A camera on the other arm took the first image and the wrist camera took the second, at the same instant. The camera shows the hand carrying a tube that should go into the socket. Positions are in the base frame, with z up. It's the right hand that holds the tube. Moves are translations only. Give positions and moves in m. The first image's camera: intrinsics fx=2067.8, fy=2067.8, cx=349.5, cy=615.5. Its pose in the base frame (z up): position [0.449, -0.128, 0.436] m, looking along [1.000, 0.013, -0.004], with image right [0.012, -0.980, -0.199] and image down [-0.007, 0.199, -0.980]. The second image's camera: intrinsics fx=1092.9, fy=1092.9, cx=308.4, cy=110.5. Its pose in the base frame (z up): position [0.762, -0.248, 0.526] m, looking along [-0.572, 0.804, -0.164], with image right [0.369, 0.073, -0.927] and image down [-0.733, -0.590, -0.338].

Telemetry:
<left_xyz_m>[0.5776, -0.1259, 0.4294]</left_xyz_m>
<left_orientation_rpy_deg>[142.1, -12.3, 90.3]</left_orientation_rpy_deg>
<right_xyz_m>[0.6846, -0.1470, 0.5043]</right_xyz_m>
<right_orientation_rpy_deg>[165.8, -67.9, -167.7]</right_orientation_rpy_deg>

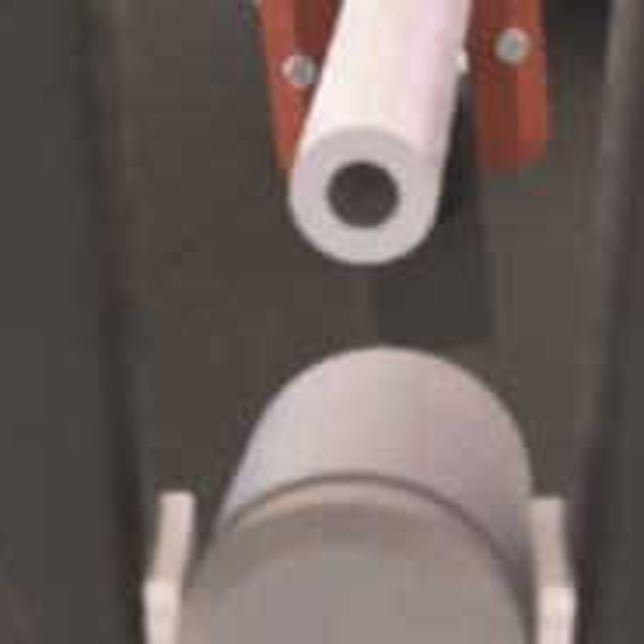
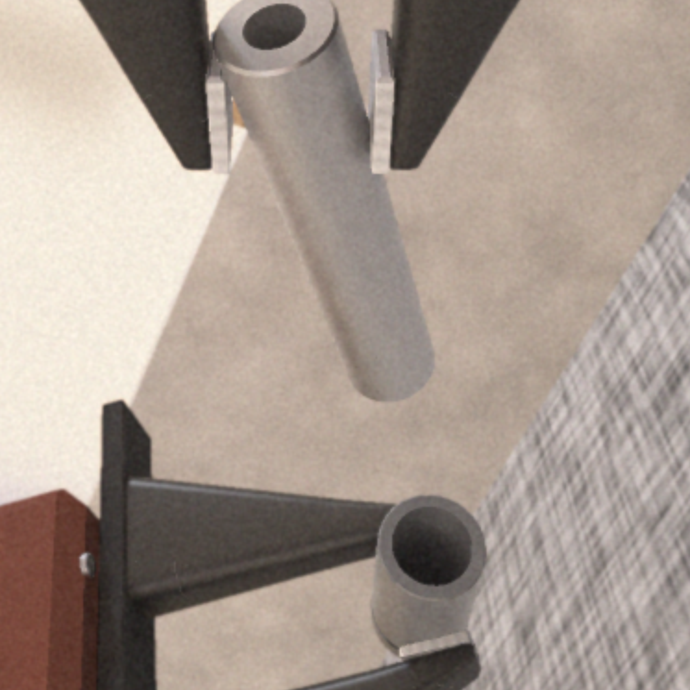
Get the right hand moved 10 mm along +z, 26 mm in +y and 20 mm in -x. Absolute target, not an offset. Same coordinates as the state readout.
[0.6646, -0.1210, 0.5143]

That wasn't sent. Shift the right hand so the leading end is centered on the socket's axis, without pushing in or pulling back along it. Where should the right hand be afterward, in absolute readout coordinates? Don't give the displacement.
[0.6879, -0.1512, 0.4940]

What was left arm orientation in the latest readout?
[142.1, -12.3, 90.3]
